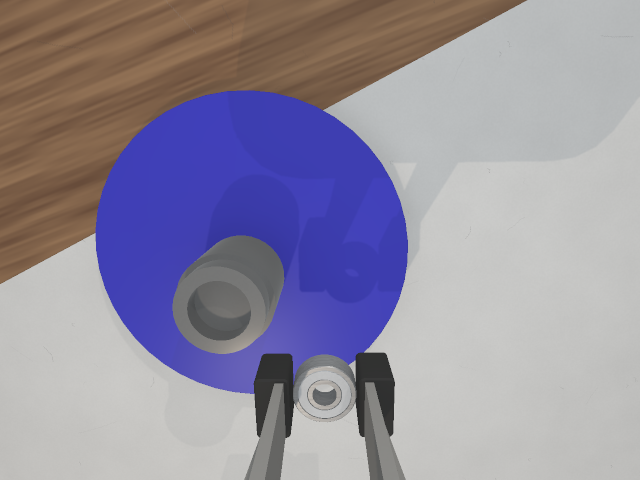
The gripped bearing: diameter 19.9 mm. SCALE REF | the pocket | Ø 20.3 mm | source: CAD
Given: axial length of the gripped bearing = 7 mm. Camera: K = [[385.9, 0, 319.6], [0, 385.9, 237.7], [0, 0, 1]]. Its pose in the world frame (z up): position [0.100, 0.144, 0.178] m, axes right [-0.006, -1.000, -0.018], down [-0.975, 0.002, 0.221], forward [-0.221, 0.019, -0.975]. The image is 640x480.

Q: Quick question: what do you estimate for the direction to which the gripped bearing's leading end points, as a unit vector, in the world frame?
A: [0.00, 0.00, -1.00]
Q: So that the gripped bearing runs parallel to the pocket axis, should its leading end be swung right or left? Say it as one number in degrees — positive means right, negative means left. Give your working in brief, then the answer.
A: Leading end at (324, 382)
10 mm back along its center line: (324, 401)
If it were straight, that would be at (324, 401)
The difference has a component of 0.0 px left
At about 3.29 px/mm, that's 0.0 / 3.29 = 0.0 mm
Its back end leans asin(0.0 / 10) = 0° that way
So: 0
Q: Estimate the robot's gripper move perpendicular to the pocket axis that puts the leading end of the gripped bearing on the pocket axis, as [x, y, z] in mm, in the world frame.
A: [24.6, 33.3, 0.0]
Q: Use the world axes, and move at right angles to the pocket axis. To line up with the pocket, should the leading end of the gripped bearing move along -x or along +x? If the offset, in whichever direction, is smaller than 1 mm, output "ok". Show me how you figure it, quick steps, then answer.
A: Move right ≈ -38.7 mm, along [-0.28, -0.96, 0.00]
Move to the far side ≈ -14.5 mm, along [-0.96, 0.28, 0.00]
x: -38.7 × -0.28 + -14.5 × -0.96 = 24.8 mm
So: +x
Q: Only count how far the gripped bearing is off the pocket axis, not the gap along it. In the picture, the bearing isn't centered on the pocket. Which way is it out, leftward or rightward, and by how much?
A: Rightward, 38.7 mm
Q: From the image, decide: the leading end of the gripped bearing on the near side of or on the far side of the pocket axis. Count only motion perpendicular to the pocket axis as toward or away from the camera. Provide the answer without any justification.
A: Far side
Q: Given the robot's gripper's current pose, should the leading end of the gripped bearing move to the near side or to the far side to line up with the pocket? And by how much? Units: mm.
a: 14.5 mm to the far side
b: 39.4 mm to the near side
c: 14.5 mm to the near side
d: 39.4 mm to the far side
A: c
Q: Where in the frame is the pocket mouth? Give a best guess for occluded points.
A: (219, 311)
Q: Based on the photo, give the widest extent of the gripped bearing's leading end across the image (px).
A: 61
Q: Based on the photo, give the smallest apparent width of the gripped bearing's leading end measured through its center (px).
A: 54
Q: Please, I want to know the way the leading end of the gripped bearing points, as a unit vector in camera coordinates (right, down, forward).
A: [0.02, -0.22, 0.98]
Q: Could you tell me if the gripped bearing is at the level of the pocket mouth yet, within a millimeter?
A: Yes
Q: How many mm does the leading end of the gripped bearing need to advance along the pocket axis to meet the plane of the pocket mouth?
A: 0.3 mm
